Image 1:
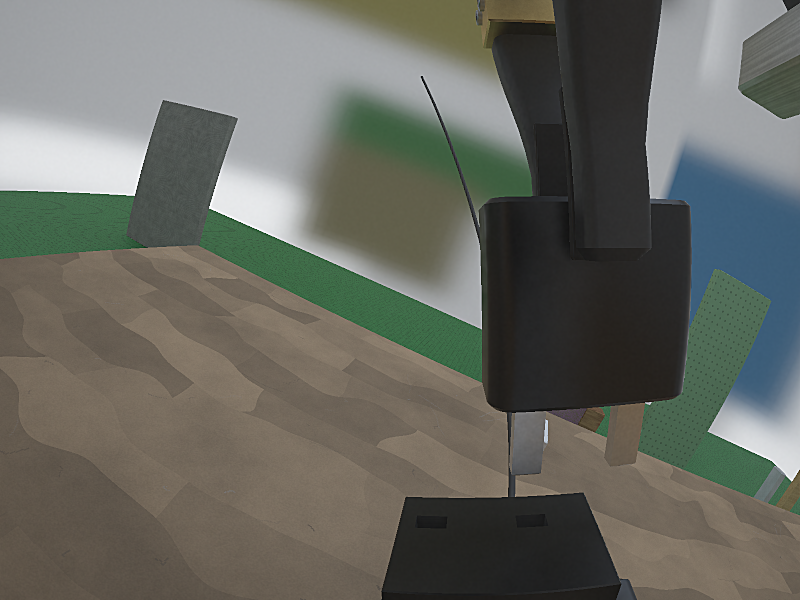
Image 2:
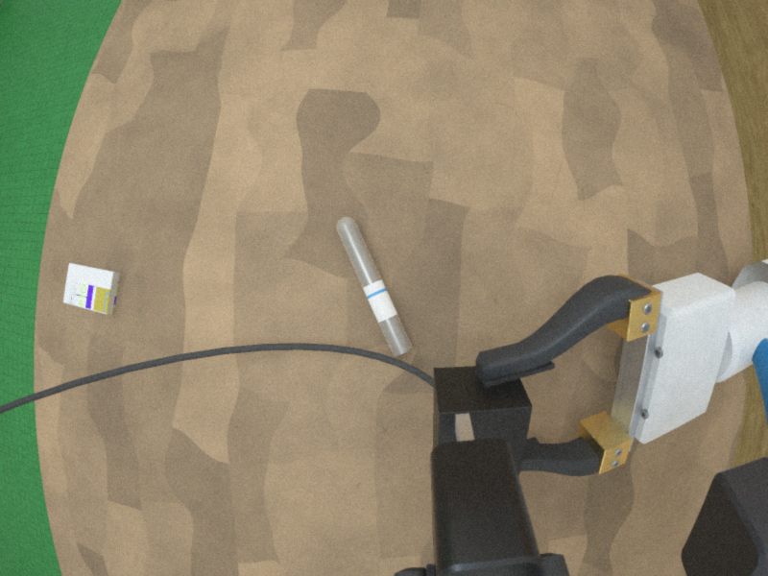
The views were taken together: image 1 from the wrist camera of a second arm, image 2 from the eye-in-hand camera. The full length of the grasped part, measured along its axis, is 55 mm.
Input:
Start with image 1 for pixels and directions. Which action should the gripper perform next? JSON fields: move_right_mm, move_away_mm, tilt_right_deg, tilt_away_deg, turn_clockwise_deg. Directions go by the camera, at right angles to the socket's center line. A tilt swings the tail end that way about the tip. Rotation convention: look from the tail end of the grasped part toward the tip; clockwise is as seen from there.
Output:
{"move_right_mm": -18.9, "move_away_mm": -7.2, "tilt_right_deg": 0, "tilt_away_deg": 0, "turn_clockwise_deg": 2}
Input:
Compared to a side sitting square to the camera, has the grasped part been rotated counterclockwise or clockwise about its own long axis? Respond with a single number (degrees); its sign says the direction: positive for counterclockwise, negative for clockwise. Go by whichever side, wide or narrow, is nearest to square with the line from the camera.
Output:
19
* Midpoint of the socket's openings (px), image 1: [481, 522]
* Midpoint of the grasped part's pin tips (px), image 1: [573, 467]
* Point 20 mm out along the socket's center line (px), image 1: [485, 443]
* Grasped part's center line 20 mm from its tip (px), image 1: [582, 381]
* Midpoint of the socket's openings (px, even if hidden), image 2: [464, 465]
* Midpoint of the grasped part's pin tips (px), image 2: [461, 447]
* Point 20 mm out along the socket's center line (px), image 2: [471, 506]
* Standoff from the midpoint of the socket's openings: 11.3 mm
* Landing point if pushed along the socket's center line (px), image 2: [457, 425]
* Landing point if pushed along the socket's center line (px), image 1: [567, 508]
